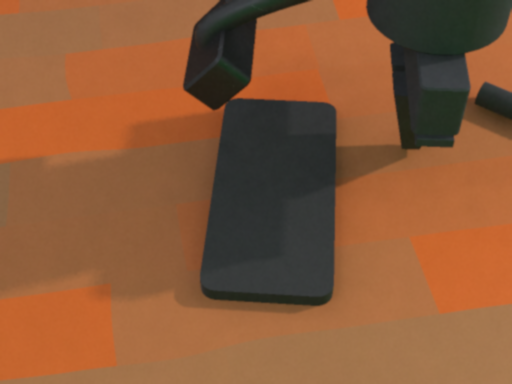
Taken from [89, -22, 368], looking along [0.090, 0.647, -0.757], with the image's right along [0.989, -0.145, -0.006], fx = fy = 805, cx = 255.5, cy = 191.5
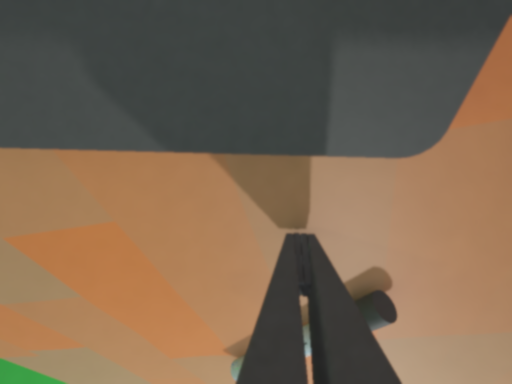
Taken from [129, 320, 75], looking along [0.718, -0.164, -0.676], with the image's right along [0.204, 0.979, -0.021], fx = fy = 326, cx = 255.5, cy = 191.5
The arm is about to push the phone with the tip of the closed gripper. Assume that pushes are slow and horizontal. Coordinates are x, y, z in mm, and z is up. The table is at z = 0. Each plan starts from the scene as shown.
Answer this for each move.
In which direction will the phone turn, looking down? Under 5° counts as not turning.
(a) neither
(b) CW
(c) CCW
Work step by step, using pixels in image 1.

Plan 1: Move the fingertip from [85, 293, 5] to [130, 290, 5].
Center of mass: [274, 191]
Path: [177, 194] to [252, 190]
Looking along the push, its line passes 2 mm left of the center of mass.
That leaves almost no lever to turn it.
Answer: a

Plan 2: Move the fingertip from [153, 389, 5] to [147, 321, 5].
Center of mass: [274, 191]
Path: [265, 77] to [271, 149]
Looking along the push, its line passes 1 mm left of the center of mass.
That leaves almost no lever to turn it.
Answer: a
